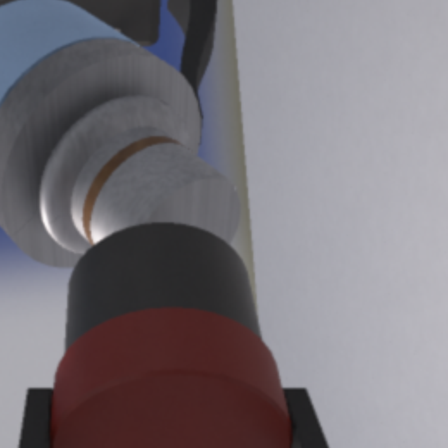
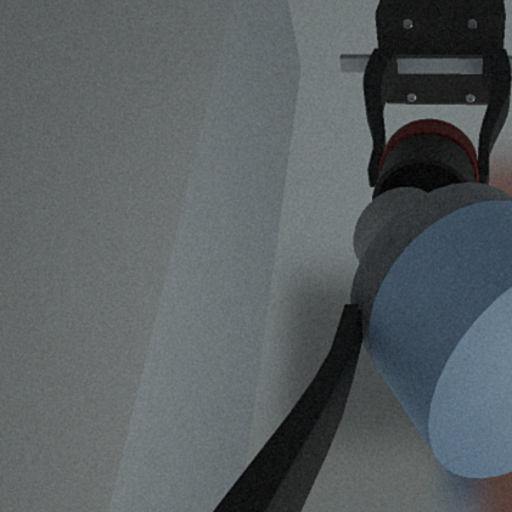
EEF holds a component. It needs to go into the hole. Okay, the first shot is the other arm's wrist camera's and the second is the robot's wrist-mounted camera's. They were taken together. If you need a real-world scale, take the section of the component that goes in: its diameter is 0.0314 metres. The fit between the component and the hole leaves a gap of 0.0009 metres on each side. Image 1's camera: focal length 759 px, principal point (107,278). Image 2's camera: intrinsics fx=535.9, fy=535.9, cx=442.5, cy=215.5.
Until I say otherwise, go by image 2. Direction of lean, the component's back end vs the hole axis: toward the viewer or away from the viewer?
Toward
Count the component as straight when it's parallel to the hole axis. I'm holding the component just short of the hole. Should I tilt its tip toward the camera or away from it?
Toward the camera.
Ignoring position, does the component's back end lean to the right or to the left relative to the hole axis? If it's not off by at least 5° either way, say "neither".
Right
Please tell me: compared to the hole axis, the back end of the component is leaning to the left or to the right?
Right
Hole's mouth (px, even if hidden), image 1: (158,295)
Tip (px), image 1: (187,238)
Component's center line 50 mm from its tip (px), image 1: (71,138)
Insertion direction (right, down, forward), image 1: [0.00, 0.65, -0.76]
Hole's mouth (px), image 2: (423,206)
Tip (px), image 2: (396,230)
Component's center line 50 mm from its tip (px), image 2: (483,314)
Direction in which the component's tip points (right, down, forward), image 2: [-0.50, -0.40, 0.76]
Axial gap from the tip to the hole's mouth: 18 mm
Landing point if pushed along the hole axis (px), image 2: (402,205)
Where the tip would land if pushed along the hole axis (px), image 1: (194,293)
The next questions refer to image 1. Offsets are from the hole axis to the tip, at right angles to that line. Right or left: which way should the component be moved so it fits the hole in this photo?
left
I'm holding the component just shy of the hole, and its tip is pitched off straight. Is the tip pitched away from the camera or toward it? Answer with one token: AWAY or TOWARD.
AWAY
